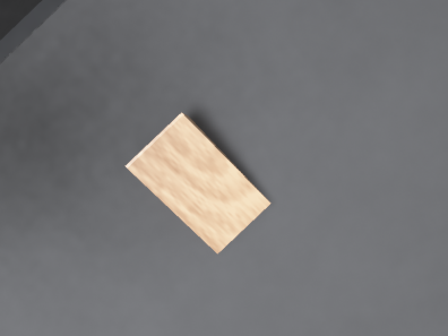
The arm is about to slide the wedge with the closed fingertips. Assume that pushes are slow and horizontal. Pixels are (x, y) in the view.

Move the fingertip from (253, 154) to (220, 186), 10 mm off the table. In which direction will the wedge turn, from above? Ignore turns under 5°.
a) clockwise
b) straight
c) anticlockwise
a
